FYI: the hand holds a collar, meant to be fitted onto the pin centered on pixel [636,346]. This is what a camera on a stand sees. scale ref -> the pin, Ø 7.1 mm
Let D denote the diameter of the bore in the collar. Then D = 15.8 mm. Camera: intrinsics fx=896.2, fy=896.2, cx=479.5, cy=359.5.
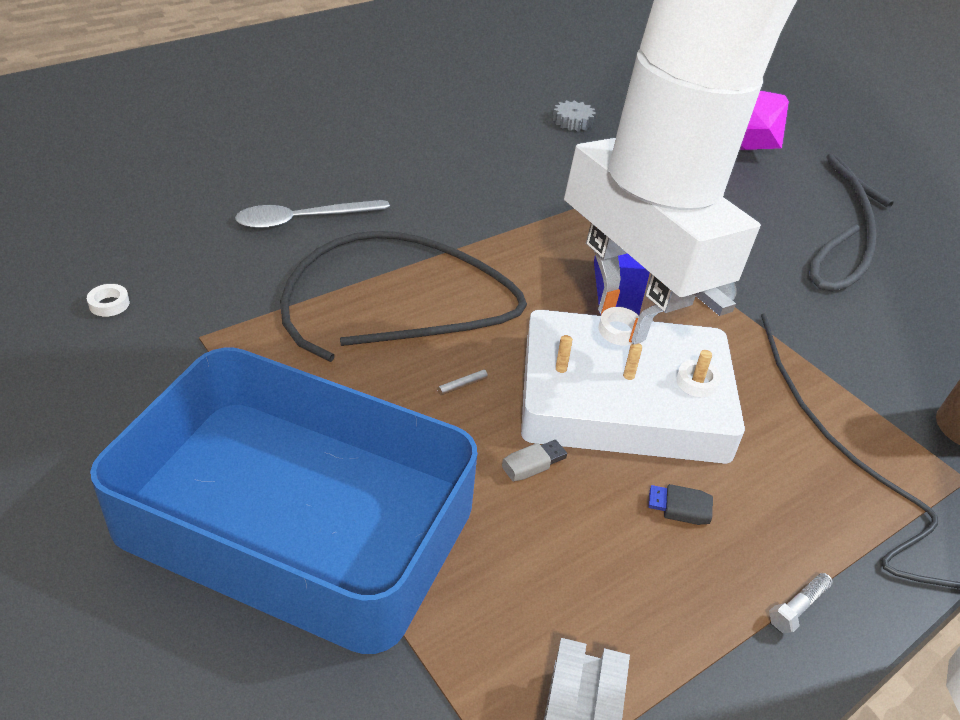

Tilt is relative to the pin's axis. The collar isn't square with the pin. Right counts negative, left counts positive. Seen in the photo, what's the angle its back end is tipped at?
-3.9°
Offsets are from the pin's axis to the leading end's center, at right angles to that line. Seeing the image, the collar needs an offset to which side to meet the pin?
The right
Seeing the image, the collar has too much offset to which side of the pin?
The left
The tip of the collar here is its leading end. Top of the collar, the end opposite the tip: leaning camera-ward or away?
Camera-ward
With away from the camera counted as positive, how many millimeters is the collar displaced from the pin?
8.7 mm
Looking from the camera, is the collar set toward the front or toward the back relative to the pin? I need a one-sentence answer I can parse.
It is set toward the back.
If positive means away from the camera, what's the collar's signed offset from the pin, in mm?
+8.7 mm
